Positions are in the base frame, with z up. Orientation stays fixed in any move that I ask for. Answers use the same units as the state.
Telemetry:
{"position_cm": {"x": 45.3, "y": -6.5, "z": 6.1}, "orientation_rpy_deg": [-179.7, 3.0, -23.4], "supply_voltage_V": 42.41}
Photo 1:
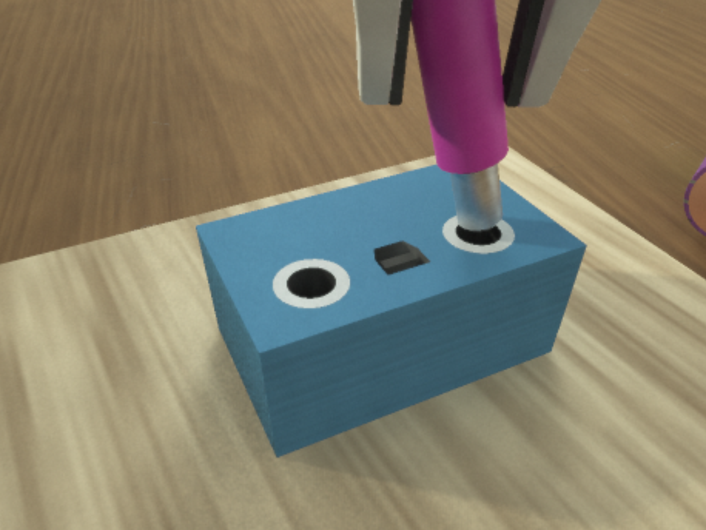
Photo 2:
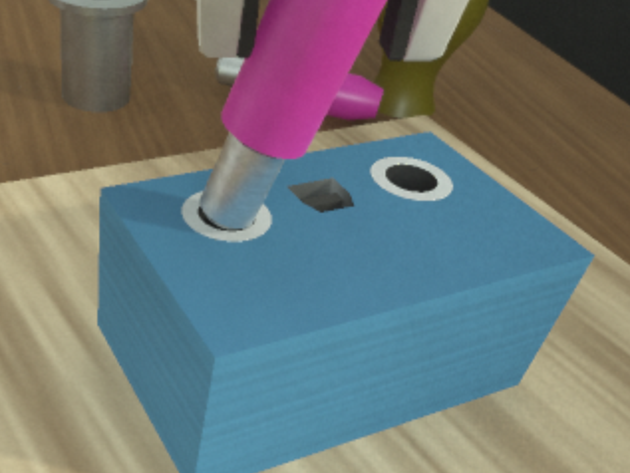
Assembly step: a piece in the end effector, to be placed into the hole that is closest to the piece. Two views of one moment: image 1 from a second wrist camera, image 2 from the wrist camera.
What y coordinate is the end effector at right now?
-6.5
